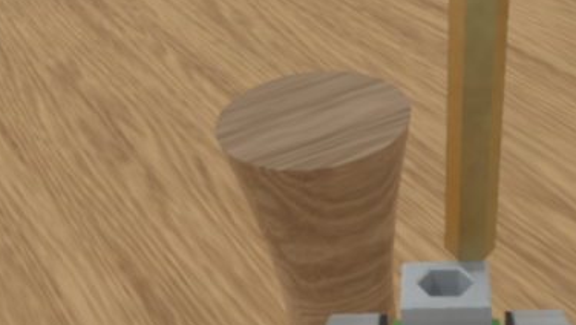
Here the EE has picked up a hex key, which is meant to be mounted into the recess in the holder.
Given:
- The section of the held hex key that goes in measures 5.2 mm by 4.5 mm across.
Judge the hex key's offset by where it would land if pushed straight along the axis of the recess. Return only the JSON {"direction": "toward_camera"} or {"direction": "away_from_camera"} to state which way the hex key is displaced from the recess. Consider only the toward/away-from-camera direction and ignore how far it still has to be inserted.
{"direction": "away_from_camera"}
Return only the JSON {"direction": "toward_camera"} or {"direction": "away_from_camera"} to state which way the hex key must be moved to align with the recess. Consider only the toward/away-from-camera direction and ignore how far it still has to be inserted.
{"direction": "toward_camera"}
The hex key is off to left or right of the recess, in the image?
Right
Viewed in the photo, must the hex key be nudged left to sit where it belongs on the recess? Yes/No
Yes
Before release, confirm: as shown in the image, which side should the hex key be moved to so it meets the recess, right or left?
Left
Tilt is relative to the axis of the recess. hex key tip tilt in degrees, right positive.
-1.9
